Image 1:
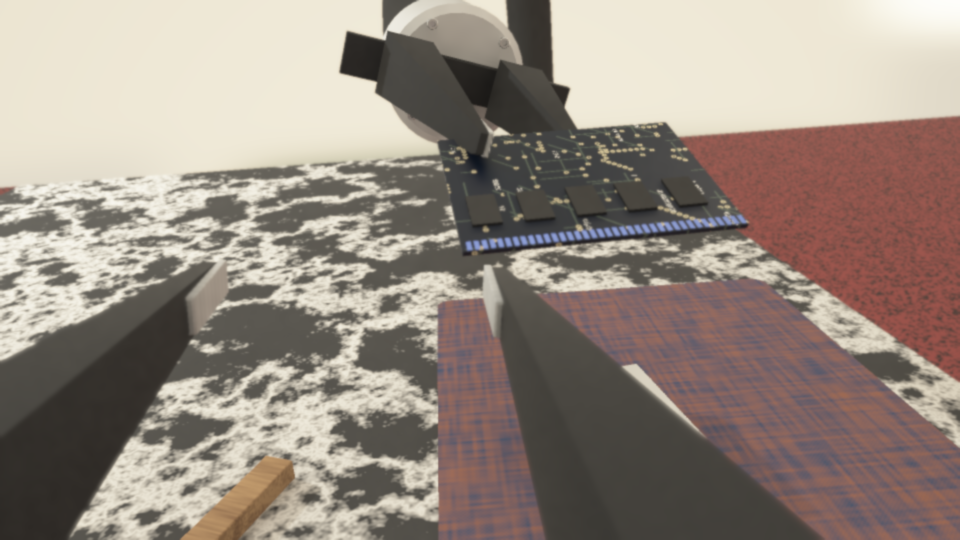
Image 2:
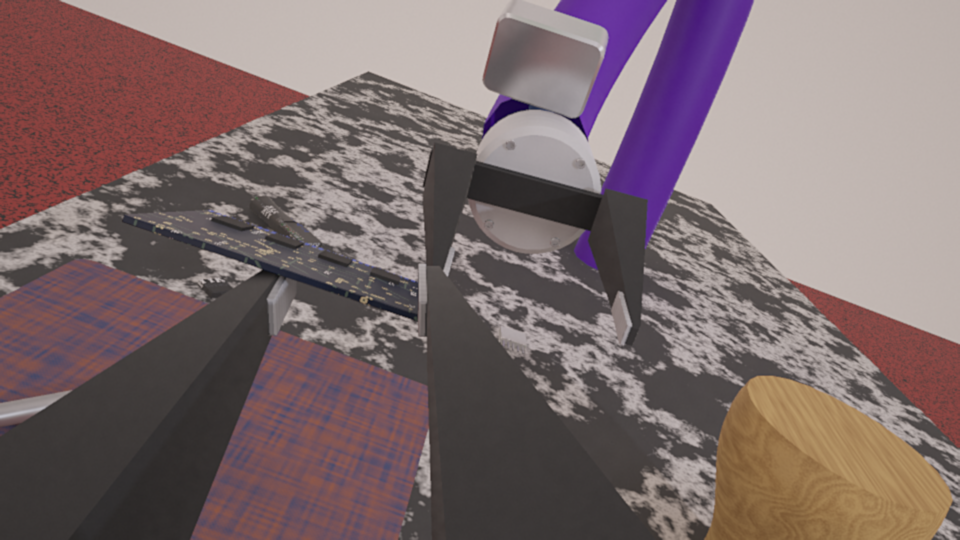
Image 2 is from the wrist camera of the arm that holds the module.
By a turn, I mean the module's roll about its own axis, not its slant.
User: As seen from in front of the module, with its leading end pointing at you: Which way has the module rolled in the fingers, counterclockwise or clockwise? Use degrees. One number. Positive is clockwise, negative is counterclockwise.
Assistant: -18.2
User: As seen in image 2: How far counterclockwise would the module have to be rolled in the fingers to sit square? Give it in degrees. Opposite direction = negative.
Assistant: +18.2
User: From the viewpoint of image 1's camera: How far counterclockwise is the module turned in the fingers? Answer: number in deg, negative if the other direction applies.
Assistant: +18.2
